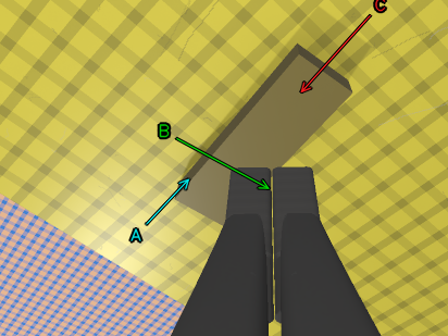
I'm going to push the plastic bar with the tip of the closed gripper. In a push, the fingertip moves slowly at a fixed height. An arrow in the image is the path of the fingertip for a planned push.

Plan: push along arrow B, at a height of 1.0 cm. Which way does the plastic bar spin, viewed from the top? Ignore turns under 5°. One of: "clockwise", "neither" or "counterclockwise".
counterclockwise
